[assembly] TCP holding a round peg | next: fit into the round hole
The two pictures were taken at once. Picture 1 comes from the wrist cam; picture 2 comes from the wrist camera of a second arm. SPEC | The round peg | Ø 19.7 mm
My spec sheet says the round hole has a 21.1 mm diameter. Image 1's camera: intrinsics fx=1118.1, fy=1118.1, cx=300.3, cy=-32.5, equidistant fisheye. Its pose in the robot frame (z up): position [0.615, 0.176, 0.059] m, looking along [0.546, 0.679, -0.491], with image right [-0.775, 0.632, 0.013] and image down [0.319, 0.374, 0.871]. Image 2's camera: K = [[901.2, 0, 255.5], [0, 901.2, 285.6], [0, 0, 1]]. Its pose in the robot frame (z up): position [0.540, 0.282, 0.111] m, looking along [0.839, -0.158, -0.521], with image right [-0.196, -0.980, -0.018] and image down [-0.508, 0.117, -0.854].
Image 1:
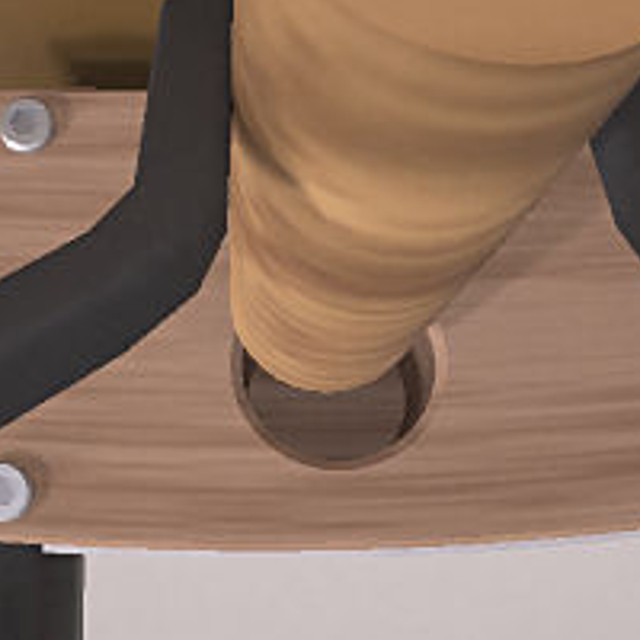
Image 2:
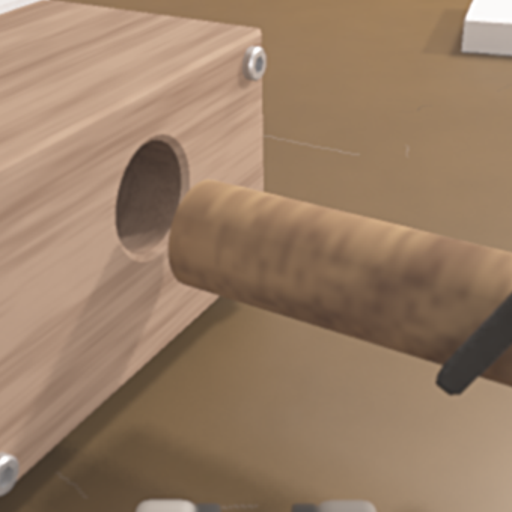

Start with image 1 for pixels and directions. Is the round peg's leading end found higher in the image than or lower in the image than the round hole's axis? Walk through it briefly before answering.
Tip at (326, 296), round hole at (339, 364)
Gap along the axis ≈ 8.3 mm
Pushed straight in, it lands at (323, 313)
Its miss has a component of 50.8 px up in the image
Scale that way ≈ 8.94 px/mm
Offset = 50.8 / 8.94 = 5.7 mm
So: higher

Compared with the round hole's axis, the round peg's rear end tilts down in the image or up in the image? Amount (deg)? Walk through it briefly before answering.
Tip at (326, 296)
50 mm back along its center line: (395, 117)
If it were straight, that would be at (363, 115)
The difference has a component of 1.7 px down in the image
At about 15.38 px/mm, that's 1.7 / 15.38 = 0.1 mm
Its rear end leans asin(0.1 / 50) = 0° that way
So: 0 degrees
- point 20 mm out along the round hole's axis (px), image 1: (351, 329)
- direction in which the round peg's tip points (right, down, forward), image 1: [-0.06, 0.49, 0.87]
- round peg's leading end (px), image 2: (200, 232)
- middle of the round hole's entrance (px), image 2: (154, 198)
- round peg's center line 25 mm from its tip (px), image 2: (322, 266)
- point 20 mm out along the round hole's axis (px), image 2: (251, 222)
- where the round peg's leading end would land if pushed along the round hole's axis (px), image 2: (162, 223)

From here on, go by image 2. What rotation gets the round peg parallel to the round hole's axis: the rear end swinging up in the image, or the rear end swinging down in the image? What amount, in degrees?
up, 1 degree
